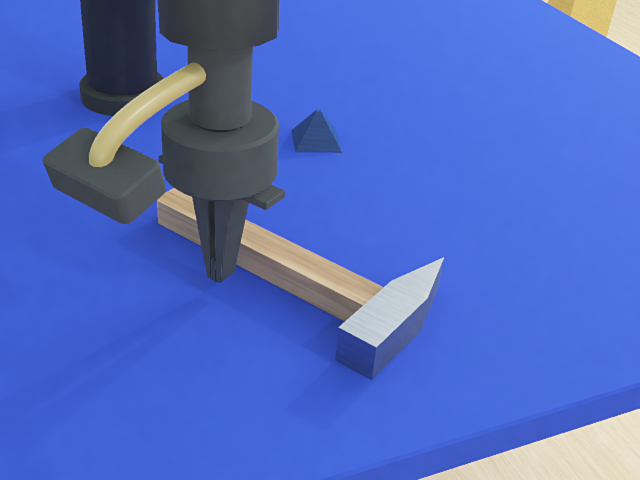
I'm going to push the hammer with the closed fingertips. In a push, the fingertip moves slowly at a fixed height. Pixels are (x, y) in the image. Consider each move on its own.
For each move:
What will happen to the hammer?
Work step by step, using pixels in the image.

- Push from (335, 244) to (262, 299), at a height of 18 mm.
Center of mass: (377, 311)
Looking along the push, its line passes 70 mm right of the center of mass.
Pushing on the right turns it counterclockwise.
Answer: It slides, and turns counterclockwise by about 45° (seen from above).

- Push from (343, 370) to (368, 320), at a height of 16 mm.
Center of mass: (377, 311)
Looking along the push, its line passes 3 mm left of the center of mass.
That leaves almost no lever to turn it.
Answer: It slides along with almost no turn.
